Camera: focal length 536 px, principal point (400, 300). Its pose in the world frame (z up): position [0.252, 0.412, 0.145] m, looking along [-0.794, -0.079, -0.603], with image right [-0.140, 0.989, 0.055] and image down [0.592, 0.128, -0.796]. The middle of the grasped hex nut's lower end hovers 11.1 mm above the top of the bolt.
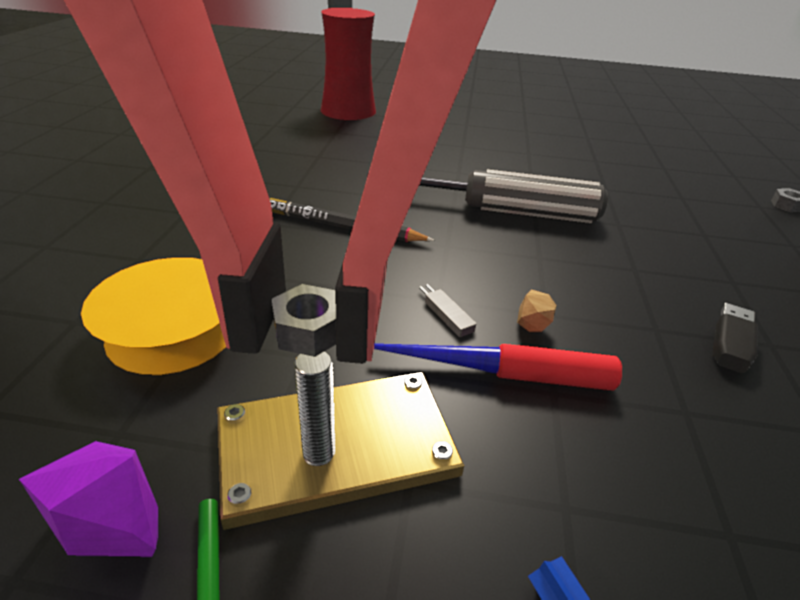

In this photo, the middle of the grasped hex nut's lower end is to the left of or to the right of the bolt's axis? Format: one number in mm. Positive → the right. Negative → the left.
-0.6

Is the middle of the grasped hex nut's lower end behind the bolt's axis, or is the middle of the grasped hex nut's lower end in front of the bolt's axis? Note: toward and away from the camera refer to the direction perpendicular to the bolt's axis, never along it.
In front

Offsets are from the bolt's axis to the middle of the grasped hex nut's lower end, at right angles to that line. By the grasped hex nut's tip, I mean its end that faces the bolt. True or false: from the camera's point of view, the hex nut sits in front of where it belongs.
True

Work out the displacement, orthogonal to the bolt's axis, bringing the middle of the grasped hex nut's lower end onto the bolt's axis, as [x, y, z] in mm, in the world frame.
[-1.6, 0.1, 0.0]

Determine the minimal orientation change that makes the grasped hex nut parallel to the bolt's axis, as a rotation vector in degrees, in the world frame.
[0, 0, 0]

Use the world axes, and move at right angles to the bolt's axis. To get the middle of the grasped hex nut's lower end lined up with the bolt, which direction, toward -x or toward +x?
-x
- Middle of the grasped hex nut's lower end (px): (309, 333)
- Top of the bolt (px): (313, 361)
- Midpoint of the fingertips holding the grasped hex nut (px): (309, 323)
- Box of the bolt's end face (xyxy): [294, 348, 331, 374]
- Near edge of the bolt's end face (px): (314, 374)
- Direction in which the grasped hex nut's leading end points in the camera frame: [-0.05, 0.79, 0.60]
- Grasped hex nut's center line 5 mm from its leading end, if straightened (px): (308, 317)
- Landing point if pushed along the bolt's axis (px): (311, 365)
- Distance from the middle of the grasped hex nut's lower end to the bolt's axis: 1.6 mm
